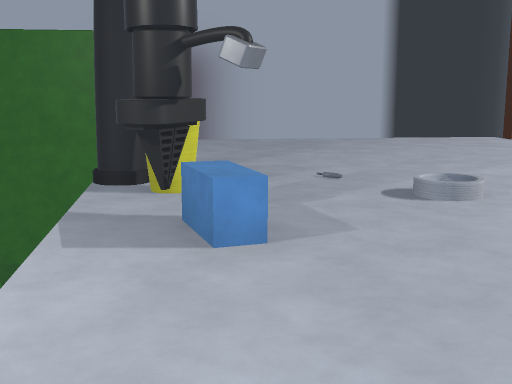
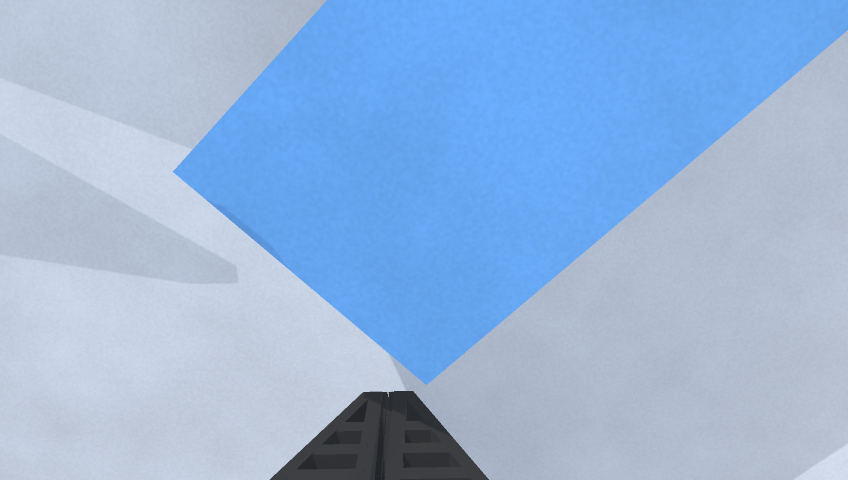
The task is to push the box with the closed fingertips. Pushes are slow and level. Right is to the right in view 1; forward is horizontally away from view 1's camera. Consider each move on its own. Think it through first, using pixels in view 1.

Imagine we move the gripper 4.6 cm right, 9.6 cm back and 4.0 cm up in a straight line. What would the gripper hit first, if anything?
Path of the gripper's tip: [165, 189] to [197, 164]
Height above the table: 3.1 cm to 7.1 cm
After 2.8 cm, a finger hits the box at [181, 162].
Answer: The box

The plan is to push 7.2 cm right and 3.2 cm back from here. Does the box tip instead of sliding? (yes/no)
Center of mass: [221, 199]
Path: [165, 189] to [228, 194]
The push is 3.1 cm up, and the edge of the base is 5.7 cm past the center of mass.
Tipping takes table friction over about 1.8, and most tables have less.
Answer: no
